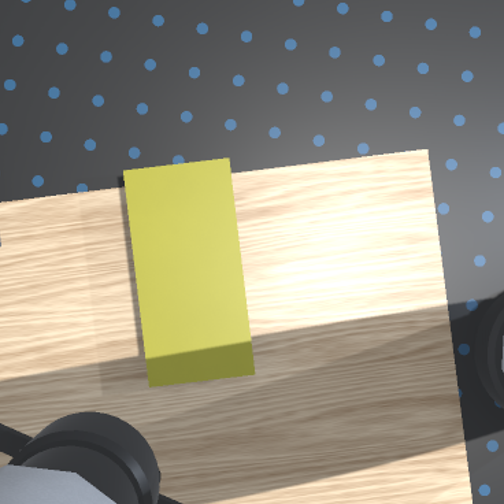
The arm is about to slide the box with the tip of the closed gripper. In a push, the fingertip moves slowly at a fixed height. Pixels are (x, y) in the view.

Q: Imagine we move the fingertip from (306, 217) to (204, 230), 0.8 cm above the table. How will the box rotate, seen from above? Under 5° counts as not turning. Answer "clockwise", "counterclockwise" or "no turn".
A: counterclockwise
